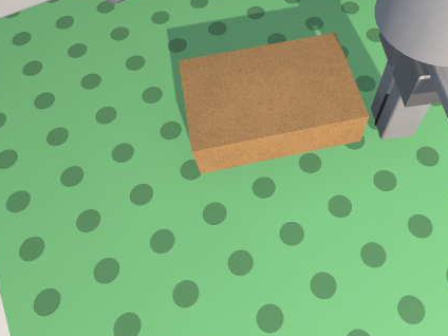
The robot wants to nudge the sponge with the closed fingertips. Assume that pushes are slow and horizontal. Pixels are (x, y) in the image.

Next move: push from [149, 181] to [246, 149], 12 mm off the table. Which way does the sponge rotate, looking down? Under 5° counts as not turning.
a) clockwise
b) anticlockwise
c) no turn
b
